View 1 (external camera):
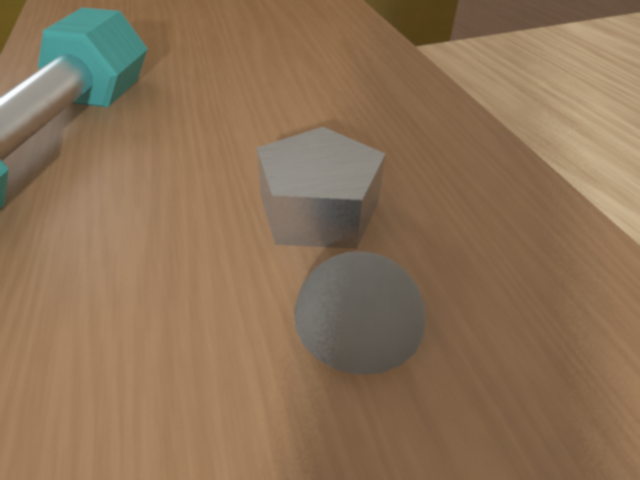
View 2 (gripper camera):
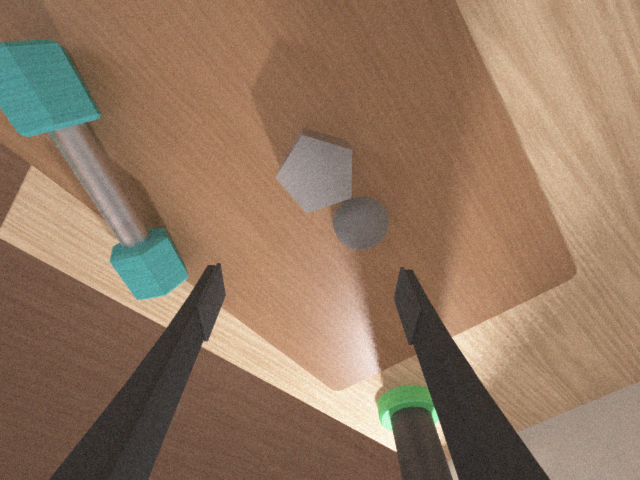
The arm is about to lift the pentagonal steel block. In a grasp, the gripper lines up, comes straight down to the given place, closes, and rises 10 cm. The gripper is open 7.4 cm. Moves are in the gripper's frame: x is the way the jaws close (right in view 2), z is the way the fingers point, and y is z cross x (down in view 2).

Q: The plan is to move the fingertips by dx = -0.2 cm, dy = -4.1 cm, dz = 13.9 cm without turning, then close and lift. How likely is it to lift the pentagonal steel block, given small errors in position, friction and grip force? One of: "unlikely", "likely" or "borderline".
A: unlikely

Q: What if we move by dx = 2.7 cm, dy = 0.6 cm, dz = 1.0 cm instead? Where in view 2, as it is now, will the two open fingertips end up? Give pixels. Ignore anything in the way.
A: (289, 277) and (445, 280)

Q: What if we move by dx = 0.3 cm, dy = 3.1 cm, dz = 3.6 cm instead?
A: (253, 283) and (379, 285)

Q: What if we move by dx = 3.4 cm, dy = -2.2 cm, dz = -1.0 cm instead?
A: (304, 250) and (506, 255)

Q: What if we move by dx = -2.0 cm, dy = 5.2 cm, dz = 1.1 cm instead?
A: (205, 341) and (340, 343)
